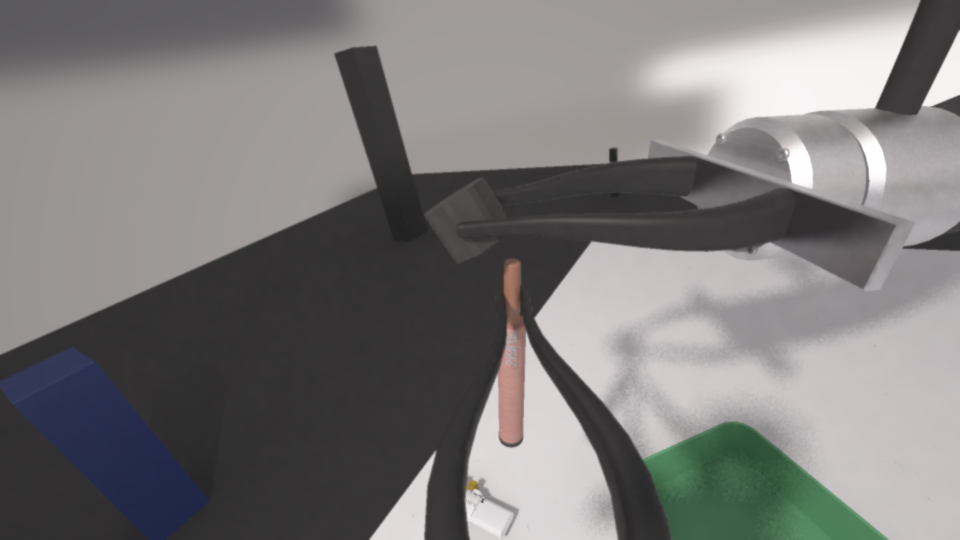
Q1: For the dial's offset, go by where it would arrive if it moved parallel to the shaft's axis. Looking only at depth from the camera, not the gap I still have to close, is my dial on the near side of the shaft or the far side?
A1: It's on the near side.

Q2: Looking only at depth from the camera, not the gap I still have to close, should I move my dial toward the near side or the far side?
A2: Toward the far side.

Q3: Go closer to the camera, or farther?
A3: Farther.

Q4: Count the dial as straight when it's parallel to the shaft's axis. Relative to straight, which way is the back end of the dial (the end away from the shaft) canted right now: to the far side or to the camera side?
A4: Far side

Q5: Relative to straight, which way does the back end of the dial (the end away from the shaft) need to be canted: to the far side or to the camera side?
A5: Camera side

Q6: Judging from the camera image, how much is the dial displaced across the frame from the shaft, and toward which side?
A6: 11.7 mm toward the left

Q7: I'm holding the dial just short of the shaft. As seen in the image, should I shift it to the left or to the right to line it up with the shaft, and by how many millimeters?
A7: To the right, 11.7 mm

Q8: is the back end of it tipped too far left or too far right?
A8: left
